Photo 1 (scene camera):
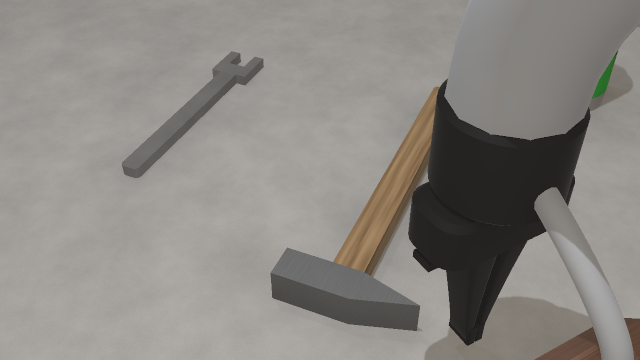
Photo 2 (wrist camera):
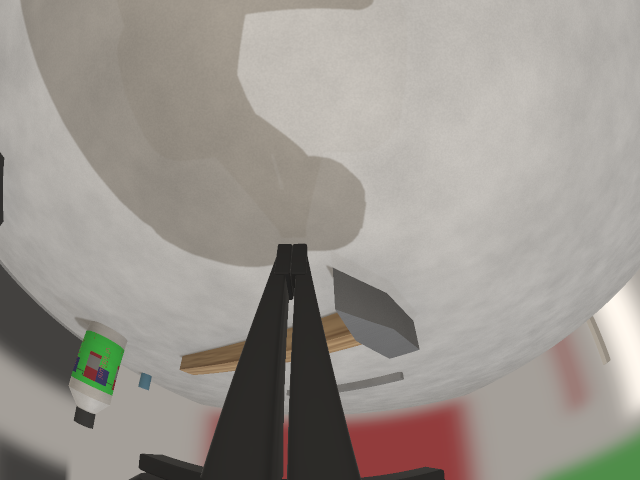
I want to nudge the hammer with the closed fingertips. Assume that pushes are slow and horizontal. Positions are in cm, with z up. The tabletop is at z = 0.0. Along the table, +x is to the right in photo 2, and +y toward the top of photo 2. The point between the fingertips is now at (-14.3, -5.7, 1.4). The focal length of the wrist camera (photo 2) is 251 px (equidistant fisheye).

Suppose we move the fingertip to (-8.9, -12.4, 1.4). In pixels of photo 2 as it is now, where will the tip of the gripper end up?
(384, 322)

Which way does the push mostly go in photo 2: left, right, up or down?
right

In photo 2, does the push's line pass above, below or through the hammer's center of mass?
Above it

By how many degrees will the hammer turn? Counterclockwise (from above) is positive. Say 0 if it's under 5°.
-23
